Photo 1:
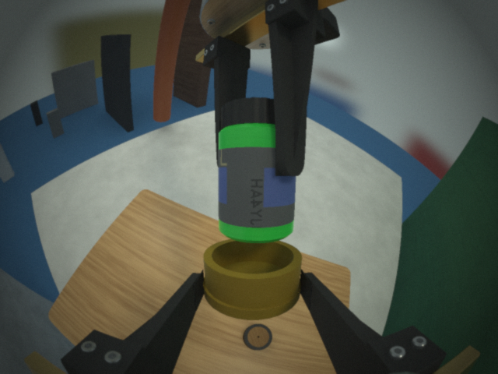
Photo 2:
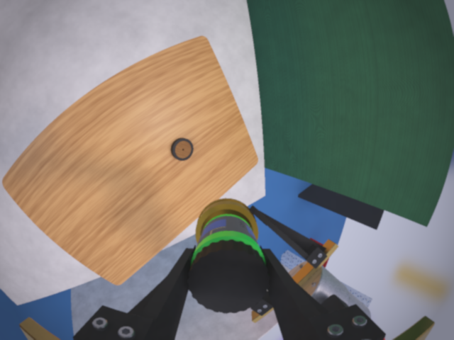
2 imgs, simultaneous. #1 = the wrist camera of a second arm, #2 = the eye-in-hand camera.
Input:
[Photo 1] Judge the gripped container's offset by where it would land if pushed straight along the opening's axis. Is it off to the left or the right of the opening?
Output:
right

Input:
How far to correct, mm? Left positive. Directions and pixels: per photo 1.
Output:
2 mm

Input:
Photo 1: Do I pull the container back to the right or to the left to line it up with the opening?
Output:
left
